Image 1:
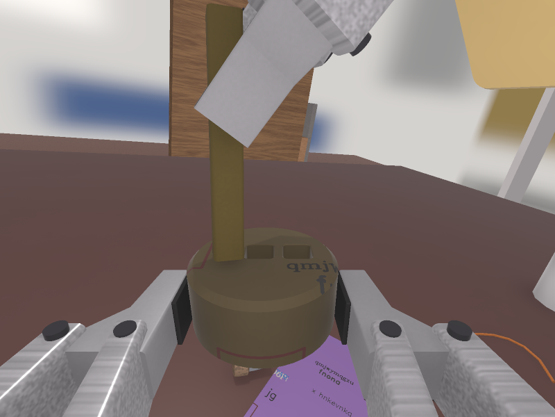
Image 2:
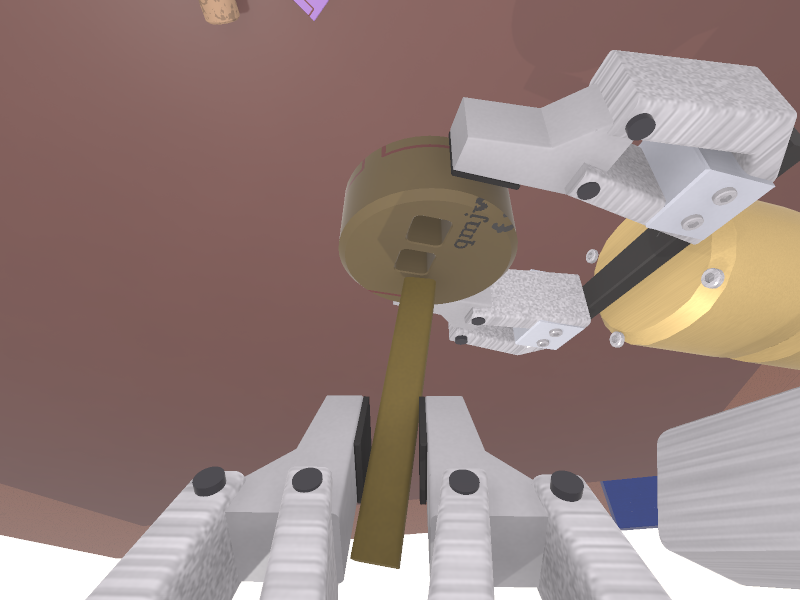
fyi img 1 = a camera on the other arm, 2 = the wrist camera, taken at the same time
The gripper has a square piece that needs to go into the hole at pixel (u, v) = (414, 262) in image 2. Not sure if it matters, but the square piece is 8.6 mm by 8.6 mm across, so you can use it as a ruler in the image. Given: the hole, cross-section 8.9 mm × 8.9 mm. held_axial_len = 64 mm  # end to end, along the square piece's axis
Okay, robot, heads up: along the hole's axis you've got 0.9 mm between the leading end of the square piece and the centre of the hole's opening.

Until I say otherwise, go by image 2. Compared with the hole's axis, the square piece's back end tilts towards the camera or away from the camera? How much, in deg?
Towards, 4°
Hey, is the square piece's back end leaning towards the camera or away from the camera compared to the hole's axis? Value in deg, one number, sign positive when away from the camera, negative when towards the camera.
-4
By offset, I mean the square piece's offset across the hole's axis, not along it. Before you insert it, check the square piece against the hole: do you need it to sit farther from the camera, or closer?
Closer
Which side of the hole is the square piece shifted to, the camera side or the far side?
The far side, 9.9 mm.
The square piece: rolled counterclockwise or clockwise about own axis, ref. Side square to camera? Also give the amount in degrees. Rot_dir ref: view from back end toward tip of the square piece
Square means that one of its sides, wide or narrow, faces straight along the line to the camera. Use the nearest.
Counterclockwise, 6°
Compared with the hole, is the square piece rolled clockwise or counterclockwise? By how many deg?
Counterclockwise, 17°
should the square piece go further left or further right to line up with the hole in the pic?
further left
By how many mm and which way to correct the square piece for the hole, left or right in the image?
1.4 mm left
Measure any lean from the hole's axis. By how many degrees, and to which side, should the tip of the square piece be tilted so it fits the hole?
8° to the left
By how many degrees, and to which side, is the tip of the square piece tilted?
8° to the right
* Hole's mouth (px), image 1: (259, 251)
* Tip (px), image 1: (228, 255)
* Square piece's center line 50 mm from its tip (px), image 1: (224, 72)
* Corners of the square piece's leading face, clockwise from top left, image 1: (212, 251), (240, 248), (245, 259), (214, 262)
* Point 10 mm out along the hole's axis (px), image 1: (258, 221)
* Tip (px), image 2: (419, 287)
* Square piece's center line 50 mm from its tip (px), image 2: (388, 483)
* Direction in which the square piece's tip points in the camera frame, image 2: [0.15, -0.80, 0.58]
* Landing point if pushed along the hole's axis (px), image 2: (419, 285)
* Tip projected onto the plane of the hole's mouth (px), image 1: (228, 257)
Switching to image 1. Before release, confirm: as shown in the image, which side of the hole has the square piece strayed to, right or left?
Left
